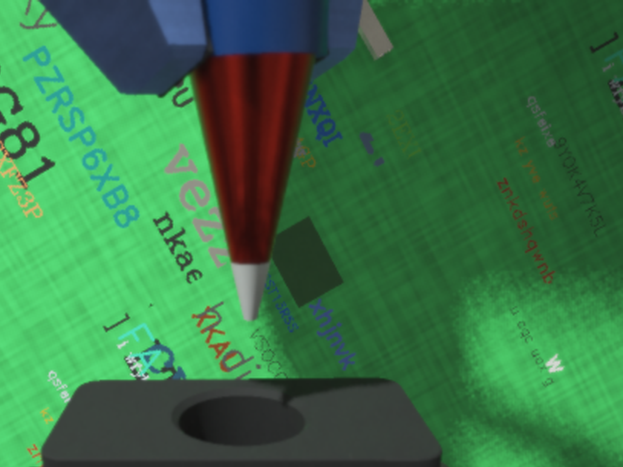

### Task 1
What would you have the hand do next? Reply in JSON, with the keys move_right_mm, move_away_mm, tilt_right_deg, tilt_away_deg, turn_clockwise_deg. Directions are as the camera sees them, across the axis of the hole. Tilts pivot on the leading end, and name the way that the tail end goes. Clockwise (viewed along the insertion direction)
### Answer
{"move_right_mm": -1.4, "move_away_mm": -0.2, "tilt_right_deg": 0, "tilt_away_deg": 1, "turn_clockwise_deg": 0}
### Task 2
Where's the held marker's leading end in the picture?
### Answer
(250,318)
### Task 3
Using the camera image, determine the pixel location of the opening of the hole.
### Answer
(241,413)
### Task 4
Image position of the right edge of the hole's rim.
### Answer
(305,414)
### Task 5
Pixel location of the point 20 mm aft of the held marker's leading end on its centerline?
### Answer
(250,173)
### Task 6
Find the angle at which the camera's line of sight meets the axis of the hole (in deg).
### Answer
66
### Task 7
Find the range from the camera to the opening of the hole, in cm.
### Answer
9.8 cm
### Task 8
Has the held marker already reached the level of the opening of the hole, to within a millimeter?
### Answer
no
